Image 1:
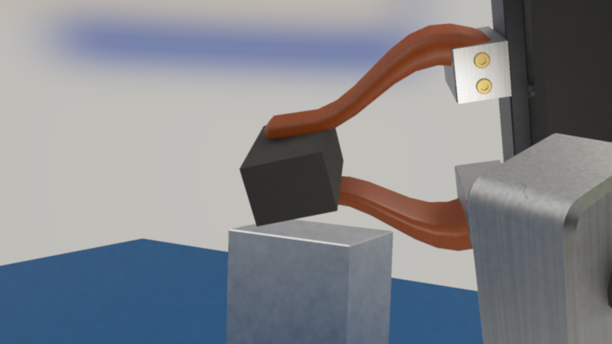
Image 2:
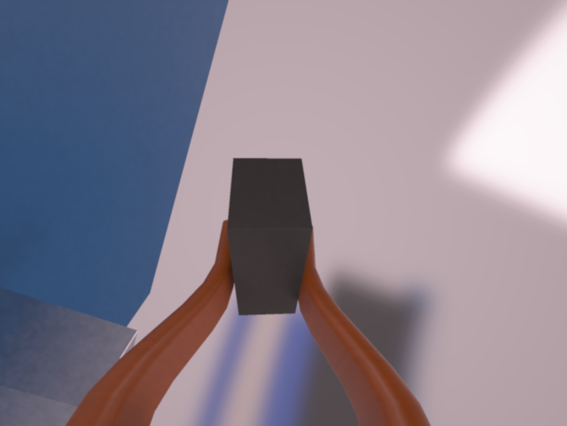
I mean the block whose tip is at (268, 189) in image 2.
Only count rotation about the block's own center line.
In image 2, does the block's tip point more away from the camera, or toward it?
toward
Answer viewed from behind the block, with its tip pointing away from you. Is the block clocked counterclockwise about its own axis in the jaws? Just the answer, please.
no
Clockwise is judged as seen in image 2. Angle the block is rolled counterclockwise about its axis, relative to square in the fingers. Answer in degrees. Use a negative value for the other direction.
4
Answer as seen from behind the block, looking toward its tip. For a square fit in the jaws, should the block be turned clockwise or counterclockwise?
counterclockwise
